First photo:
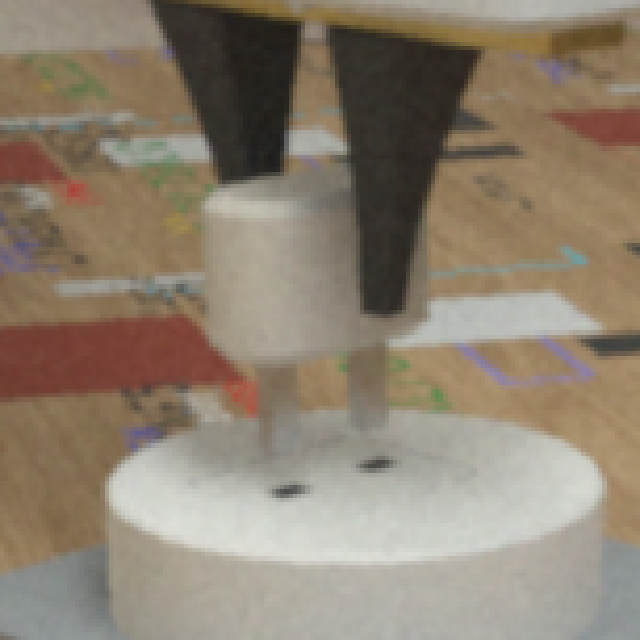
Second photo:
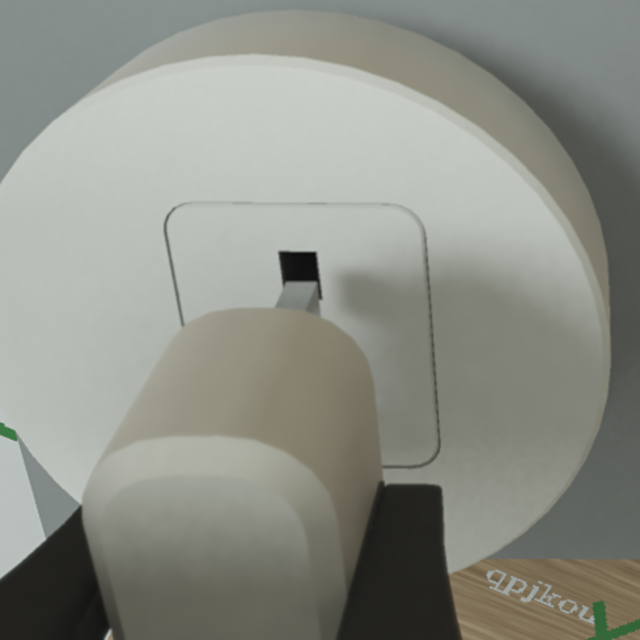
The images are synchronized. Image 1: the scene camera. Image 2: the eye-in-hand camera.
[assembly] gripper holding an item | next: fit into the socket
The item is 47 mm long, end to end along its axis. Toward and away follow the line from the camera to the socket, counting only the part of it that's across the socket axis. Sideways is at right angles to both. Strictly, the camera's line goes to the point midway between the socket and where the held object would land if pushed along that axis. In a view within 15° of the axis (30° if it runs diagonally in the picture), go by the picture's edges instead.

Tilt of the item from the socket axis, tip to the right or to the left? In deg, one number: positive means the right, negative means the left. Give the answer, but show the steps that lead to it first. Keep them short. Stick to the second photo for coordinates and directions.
Tip at (313, 371)
30 mm back along its center line: (262, 515)
If it were straight, that would be at (254, 516)
The difference has a component of 7.6 px to the right
At about 9.08 px/mm, that's 7.6 / 9.08 = 0.8 mm
Its rear end leans asin(0.8 / 30) = 2° that way, so its tip points to the left
Answer: -2
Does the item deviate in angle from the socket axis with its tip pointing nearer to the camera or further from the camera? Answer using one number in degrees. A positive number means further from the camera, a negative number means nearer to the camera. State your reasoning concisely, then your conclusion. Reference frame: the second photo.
Tip at (313, 371)
30 mm back along its center line: (262, 515)
If it were straight, that would be at (254, 516)
The difference has a component of 3.4 px nearer to the camera
At about 6.85 px/mm, that's 3.4 / 6.85 = 0.5 mm
Its rear end leans asin(0.5 / 30) = 1° that way, so its tip points further from the camera
Answer: 1
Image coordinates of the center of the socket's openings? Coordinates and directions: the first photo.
(333, 477)
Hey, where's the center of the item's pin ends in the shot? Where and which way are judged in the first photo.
(325, 438)
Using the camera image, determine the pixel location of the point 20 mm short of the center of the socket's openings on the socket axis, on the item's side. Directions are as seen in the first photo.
(332, 371)
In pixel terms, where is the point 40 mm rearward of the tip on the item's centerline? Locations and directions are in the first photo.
(316, 221)
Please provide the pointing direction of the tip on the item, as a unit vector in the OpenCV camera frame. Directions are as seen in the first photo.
[0.03, 0.96, 0.27]
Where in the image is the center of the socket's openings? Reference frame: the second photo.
(309, 344)
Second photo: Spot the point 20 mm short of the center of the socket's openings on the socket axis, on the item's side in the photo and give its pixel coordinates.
(273, 426)
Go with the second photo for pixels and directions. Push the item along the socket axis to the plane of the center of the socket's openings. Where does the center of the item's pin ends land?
(325, 345)
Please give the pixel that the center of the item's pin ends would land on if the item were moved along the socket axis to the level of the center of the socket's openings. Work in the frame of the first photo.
(326, 475)
